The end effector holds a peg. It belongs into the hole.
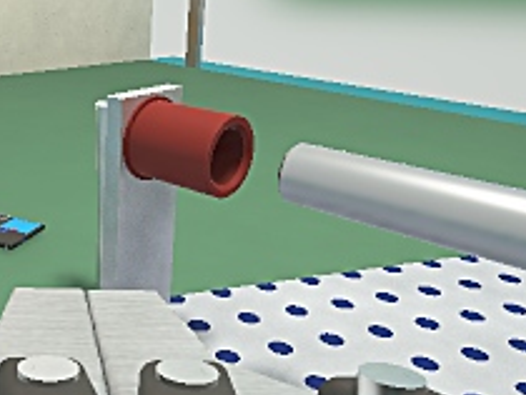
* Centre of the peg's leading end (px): (291, 171)
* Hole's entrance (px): (231, 157)
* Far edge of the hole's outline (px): (245, 161)
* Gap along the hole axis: 26.5 mm
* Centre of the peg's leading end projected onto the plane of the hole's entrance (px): (231, 156)
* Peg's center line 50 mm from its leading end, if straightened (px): (433, 206)
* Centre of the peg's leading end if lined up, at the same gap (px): (291, 172)
